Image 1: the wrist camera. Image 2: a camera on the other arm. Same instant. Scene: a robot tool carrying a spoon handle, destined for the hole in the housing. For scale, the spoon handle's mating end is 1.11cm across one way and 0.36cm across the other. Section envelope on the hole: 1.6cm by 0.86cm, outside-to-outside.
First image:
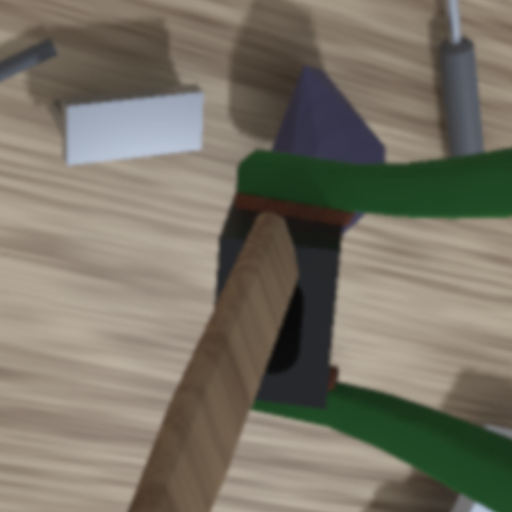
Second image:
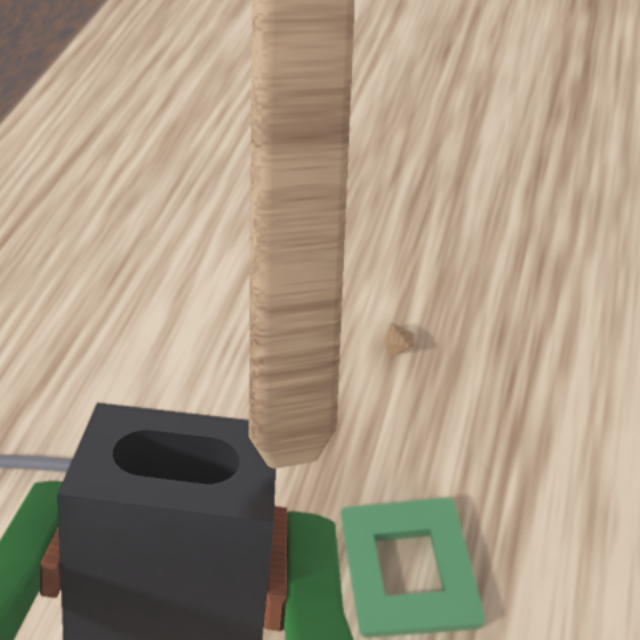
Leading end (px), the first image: (281, 236)
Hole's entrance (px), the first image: (272, 324)
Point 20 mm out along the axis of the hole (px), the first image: (260, 387)
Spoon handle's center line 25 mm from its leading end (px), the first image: (248, 316)
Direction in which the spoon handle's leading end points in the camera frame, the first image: [0.26, -0.28, 0.93]
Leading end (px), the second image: (292, 459)
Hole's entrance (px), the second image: (176, 455)
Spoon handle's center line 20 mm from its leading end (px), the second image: (296, 308)
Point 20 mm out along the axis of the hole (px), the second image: (180, 316)
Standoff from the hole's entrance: 1.8 mm
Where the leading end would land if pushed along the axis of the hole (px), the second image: (291, 471)
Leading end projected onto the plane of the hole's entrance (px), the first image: (282, 232)
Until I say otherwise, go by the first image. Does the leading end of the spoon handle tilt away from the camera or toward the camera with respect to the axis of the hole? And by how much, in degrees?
Toward, 4.1 degrees
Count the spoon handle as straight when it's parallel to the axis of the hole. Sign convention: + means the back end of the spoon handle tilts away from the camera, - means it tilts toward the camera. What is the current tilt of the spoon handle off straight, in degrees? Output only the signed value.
+4.1
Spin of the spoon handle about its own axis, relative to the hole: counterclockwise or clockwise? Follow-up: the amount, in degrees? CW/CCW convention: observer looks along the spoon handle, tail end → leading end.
Counterclockwise, 22.5 degrees
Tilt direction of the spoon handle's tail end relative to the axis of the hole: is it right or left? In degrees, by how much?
Left, 4.3 degrees
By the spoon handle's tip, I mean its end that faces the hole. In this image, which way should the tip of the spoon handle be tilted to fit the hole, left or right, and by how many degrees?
Left, 4.3 degrees
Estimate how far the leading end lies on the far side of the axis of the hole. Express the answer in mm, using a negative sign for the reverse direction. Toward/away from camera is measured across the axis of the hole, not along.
-14.4
